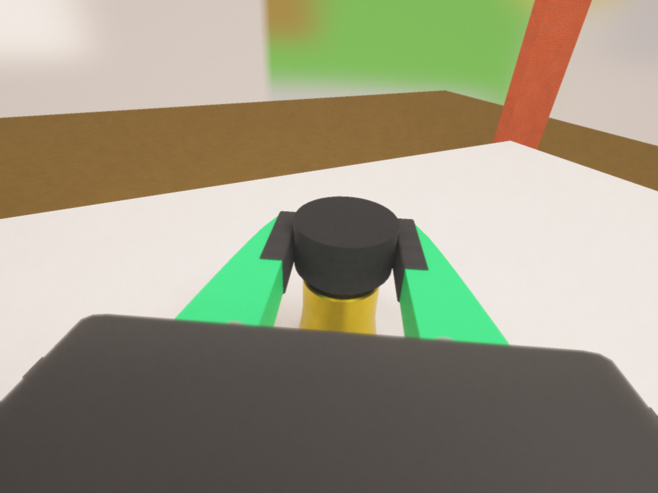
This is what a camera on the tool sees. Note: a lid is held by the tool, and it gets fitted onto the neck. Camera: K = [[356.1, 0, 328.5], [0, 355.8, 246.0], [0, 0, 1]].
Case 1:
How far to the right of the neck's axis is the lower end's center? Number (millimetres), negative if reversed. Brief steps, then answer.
Lower end at (343, 262), neck at (341, 274)
Gap along the axis ≈ 5.0 mm
Pushed straight on, it lands at (342, 273)
Its miss has a component of 0.4 px to the right
Scale that way ≈ 2.69 px/mm
Offset = 0.4 / 2.69 = 0.1 mm
Final answer: 0.1
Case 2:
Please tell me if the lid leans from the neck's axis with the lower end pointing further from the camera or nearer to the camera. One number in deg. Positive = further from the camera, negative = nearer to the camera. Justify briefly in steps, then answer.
If it were straight, the lid would be seen about 54° from end-on
It's seen about 54° from end-on
Its rear end leans 54 - 54 = 0°
Final answer: 0
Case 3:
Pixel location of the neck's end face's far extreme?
(343, 253)
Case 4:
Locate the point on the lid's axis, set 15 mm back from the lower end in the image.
(345, 227)
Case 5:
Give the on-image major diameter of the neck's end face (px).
75 px
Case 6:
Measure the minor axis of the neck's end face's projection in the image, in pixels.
46 px
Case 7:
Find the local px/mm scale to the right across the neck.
2.7
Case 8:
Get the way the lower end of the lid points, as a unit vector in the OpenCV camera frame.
[-0.04, 0.83, 0.55]
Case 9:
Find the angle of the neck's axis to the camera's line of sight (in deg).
52°
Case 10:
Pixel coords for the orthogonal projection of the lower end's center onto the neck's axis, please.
(342, 263)
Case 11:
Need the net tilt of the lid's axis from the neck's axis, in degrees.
0°
